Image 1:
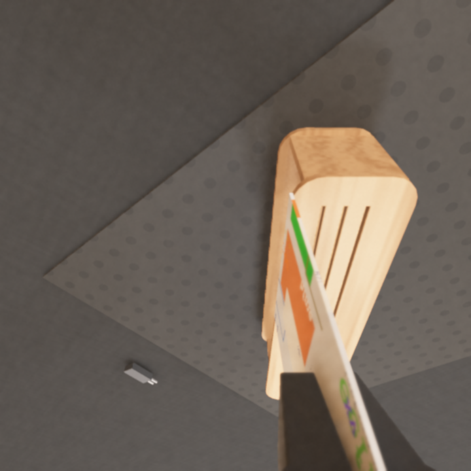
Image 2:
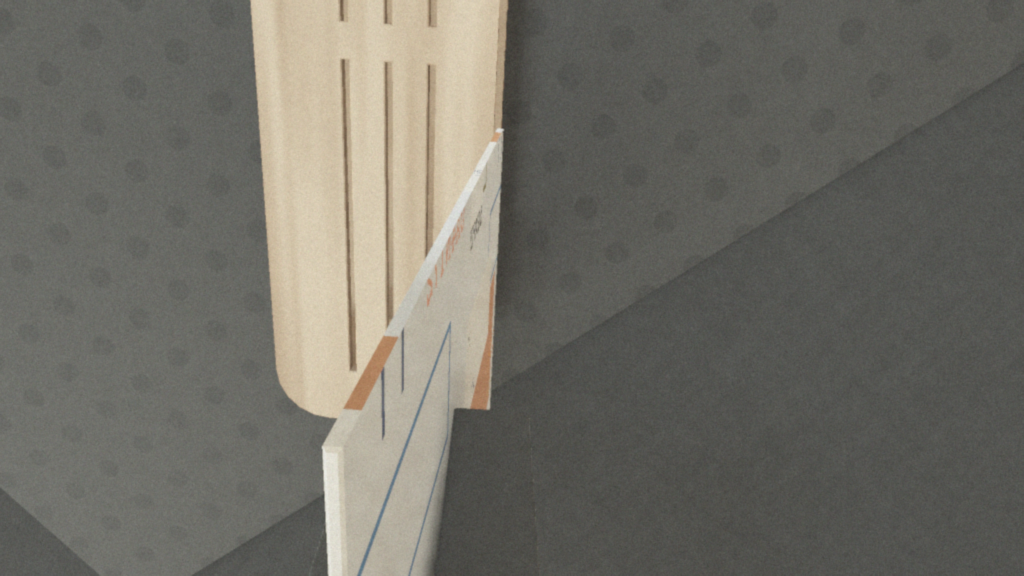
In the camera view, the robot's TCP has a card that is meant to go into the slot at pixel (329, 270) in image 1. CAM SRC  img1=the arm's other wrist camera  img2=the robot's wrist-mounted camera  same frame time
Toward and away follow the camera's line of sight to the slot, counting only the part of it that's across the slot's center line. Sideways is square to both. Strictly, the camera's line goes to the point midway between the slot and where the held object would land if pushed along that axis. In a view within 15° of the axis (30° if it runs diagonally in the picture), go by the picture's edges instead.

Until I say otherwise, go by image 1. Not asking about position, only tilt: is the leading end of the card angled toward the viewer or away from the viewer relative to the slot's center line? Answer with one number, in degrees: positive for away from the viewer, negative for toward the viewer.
-1
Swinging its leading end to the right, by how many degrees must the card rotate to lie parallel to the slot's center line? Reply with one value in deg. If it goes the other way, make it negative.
2
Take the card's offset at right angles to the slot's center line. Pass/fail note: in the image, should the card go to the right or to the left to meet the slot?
To the right
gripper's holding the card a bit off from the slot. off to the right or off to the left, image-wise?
to the left
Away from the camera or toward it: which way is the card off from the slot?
toward
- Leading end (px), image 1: (281, 263)
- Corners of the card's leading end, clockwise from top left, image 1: (288, 196), (291, 196), (276, 312), (274, 313)
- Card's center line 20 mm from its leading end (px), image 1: (292, 314)
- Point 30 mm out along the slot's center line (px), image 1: (353, 347)
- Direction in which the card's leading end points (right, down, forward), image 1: [-0.04, -0.63, 0.77]
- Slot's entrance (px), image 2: (389, 230)
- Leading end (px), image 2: (492, 293)
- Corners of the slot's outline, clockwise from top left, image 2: (384, 69), (392, 69), (393, 368), (386, 368)
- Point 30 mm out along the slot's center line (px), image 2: (347, 299)
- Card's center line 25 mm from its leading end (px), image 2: (475, 362)
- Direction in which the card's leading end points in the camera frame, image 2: [0.07, -0.36, 0.93]
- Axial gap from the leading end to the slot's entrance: 0.0050 m
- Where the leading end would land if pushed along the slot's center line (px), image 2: (494, 282)
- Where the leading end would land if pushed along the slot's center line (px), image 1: (280, 253)
